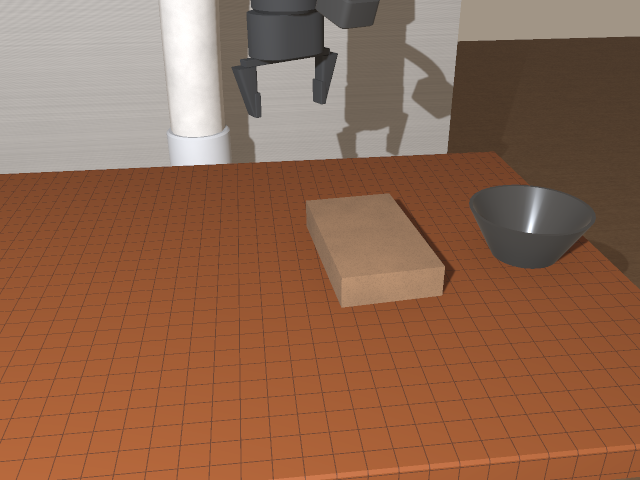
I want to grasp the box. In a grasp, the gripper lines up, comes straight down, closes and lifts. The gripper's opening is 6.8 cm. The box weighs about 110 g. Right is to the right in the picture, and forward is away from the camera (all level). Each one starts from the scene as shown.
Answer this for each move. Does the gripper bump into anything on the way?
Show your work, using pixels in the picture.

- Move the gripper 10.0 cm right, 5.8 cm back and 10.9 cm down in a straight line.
Path of the gripper's tip: (288, 109) to (393, 237)
Height above the table: 13.2 cm to 2.3 cm
After 15.0 cm, a finger hits the box at (350, 239).
Answer: Yes.

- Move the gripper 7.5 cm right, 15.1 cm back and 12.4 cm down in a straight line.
Path of the gripper's tip: (288, 109) to (373, 304)
Height above the table: 13.2 cm to 0.8 cm
After 17.3 cm, a finger hits the box at (396, 256).
Answer: Yes.

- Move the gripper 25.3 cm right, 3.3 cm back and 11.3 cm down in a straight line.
Path of the gripper's tip: (288, 109) to (545, 229)
Height above the table: 13.2 cm to 1.8 cm
After 20.6 cm, a finger hits the bowl at (500, 187).
Answer: Yes.
